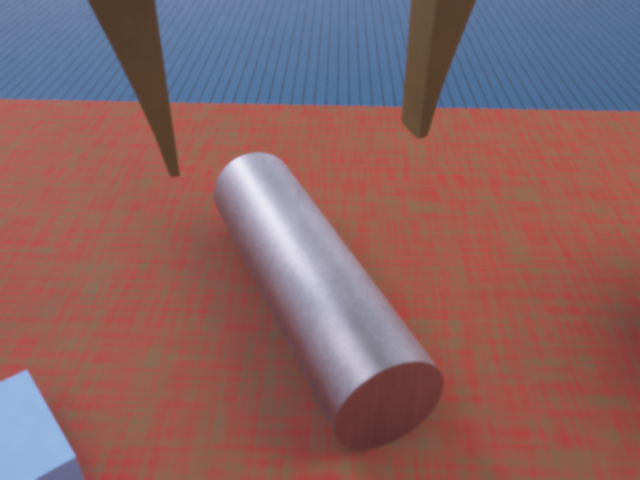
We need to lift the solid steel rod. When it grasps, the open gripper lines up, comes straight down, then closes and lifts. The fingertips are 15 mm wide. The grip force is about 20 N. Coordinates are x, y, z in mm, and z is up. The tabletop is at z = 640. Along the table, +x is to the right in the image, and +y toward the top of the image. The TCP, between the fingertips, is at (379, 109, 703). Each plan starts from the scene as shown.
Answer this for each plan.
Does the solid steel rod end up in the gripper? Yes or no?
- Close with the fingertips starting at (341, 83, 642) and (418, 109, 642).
Yes
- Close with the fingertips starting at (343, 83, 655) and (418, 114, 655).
Yes
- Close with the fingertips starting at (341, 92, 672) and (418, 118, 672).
No
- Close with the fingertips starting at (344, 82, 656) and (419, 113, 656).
Yes
